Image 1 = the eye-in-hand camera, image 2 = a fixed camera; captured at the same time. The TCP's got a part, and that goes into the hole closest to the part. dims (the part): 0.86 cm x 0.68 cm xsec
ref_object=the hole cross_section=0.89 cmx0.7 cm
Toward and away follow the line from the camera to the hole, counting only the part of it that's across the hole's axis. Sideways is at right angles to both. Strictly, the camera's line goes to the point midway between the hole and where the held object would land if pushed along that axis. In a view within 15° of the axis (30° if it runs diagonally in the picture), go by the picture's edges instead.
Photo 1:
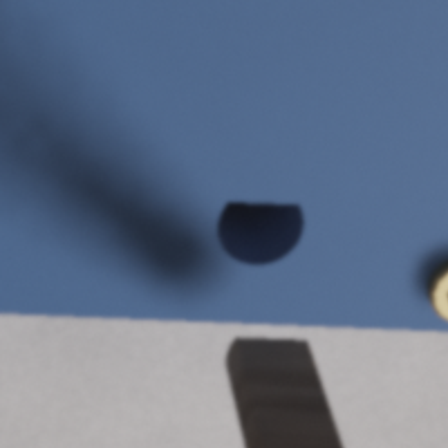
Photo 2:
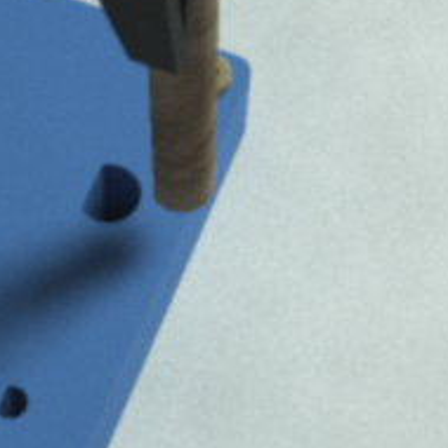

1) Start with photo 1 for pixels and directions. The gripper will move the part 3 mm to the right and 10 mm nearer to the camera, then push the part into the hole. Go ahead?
Yes. It's already straight, so go ahead.
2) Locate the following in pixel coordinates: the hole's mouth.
(260,226)
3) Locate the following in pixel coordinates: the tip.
(267,357)
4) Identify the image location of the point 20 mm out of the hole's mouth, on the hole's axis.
(291,317)
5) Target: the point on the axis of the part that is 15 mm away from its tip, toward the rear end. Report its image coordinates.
(289,433)
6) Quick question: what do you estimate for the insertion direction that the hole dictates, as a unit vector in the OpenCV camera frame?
[0.00, -0.50, 0.87]
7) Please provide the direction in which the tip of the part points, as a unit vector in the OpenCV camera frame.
[0.01, -0.49, 0.87]
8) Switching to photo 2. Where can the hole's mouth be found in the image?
(108,193)
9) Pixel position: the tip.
(181,184)
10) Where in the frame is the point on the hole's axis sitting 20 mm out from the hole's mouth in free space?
(105,123)
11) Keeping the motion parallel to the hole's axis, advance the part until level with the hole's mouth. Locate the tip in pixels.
(180,214)
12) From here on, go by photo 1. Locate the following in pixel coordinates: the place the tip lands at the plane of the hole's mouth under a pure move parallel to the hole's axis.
(255,315)
